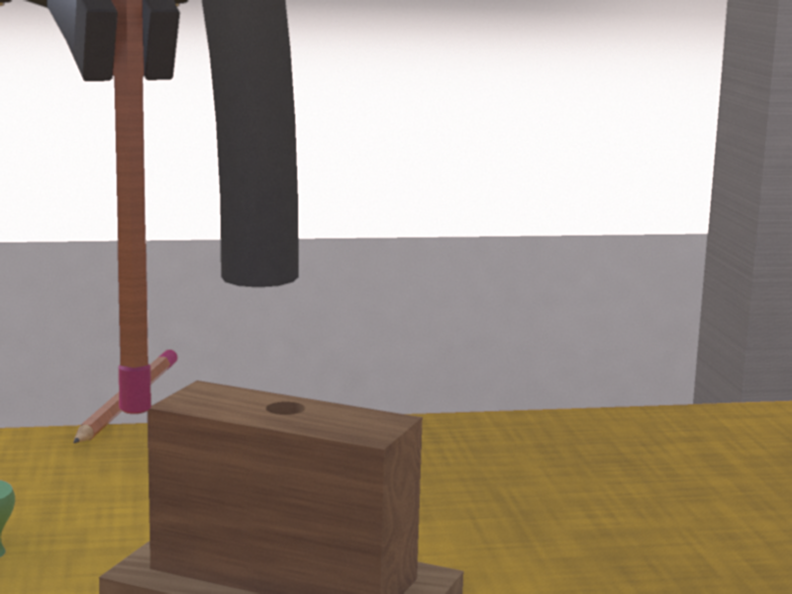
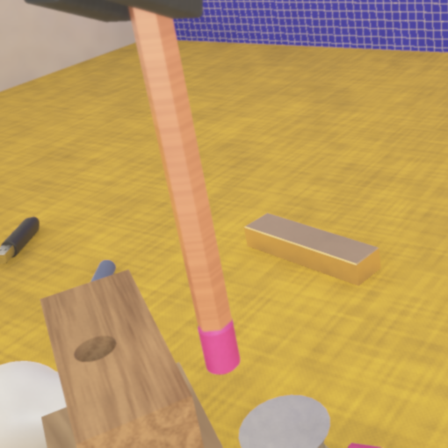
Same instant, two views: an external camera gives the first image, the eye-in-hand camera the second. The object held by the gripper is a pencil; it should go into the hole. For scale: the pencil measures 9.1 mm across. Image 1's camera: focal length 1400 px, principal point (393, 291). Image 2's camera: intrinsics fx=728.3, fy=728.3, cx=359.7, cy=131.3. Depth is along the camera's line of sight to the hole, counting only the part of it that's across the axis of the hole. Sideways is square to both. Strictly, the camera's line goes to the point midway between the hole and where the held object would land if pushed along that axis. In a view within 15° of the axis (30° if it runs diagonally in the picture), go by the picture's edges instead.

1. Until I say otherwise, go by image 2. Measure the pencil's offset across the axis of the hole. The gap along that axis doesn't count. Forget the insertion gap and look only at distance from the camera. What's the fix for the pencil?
Move it away from the camera.
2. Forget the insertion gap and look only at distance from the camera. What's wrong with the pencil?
Too close to the camera.
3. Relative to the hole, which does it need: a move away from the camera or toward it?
away
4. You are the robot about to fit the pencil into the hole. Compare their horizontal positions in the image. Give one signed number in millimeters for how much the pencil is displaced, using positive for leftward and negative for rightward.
-31.5 mm
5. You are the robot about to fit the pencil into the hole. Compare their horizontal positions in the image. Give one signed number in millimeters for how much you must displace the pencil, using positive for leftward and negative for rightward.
+31.5 mm
